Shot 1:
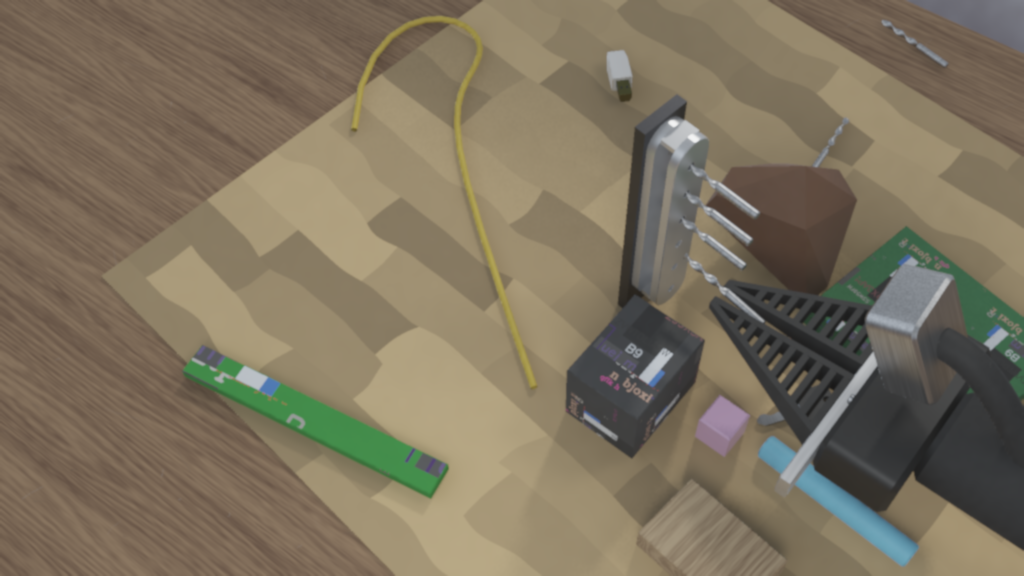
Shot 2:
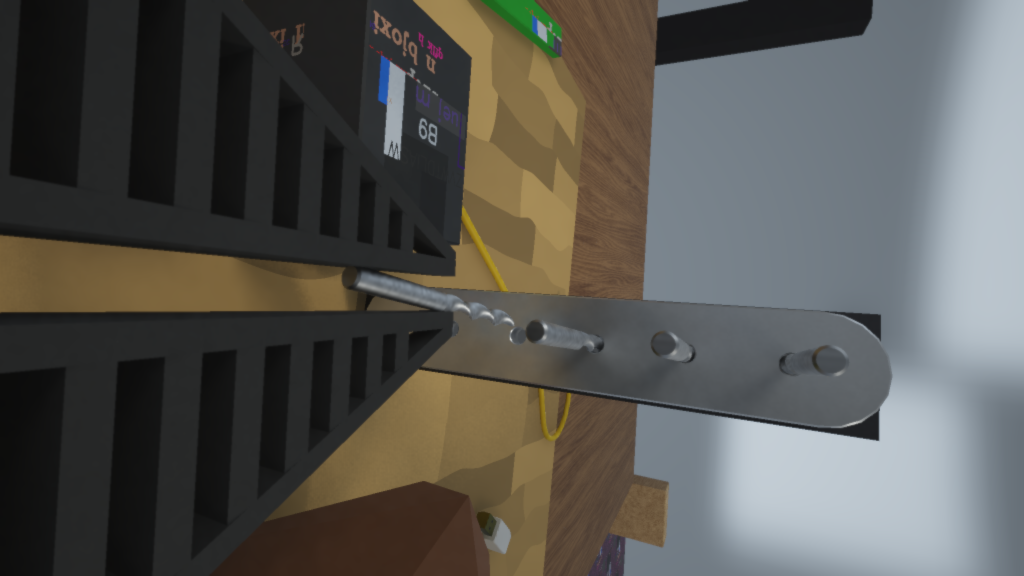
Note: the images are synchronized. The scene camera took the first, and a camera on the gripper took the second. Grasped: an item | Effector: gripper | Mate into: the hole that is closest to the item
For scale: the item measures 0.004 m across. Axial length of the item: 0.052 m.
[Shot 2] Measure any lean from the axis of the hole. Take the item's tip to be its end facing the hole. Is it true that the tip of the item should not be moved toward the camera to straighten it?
Yes

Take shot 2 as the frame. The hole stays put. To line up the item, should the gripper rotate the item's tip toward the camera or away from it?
Rotate the tip 3° away from the camera.

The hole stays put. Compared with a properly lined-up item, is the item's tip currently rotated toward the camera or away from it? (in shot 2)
The tip is rotated 3° toward the camera.

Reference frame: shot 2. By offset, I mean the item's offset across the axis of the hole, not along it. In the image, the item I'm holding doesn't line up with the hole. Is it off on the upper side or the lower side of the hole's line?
upper
